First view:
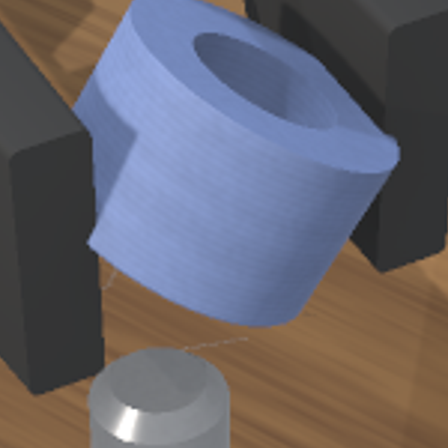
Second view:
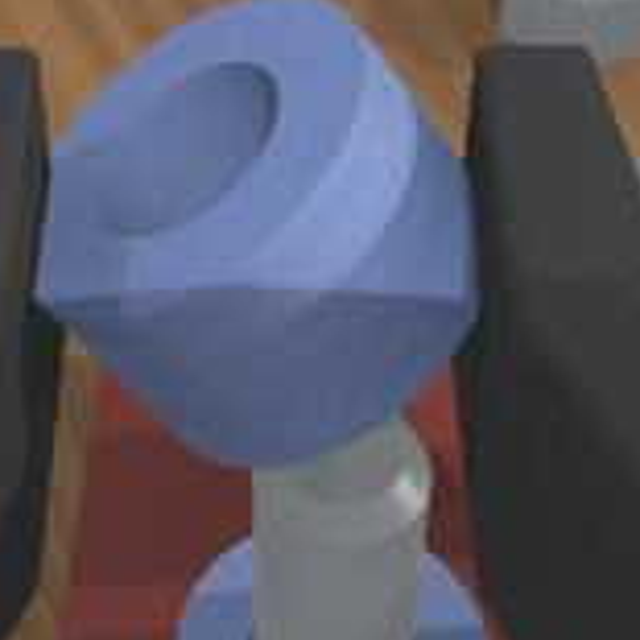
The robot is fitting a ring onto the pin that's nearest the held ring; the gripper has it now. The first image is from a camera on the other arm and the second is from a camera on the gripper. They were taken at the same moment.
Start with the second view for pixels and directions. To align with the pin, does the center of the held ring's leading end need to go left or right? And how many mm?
right, 1.6 mm

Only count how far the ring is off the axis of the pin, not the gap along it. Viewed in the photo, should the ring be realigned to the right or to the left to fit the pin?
Right

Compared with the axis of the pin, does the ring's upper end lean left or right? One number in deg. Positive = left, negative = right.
33.1

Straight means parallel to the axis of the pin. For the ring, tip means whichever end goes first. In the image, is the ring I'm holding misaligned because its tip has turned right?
Yes
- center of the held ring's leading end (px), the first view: [172, 236]
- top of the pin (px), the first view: [158, 379]
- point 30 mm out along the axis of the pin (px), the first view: [146, 75]
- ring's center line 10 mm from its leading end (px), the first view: [236, 129]
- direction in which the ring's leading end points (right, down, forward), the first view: [-0.45, 0.73, 0.51]
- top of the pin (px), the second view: [342, 453]
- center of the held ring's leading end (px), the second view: [323, 301]
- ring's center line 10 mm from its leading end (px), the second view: [229, 196]
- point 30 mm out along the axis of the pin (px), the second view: [360, 107]
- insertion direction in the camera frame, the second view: [0.03, 0.76, 0.65]
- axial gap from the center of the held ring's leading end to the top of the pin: 14.5 mm
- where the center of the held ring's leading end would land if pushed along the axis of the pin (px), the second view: [317, 451]
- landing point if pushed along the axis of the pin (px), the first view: [176, 374]

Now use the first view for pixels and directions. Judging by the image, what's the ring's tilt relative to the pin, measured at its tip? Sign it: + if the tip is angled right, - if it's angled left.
-30.5°

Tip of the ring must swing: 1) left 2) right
2
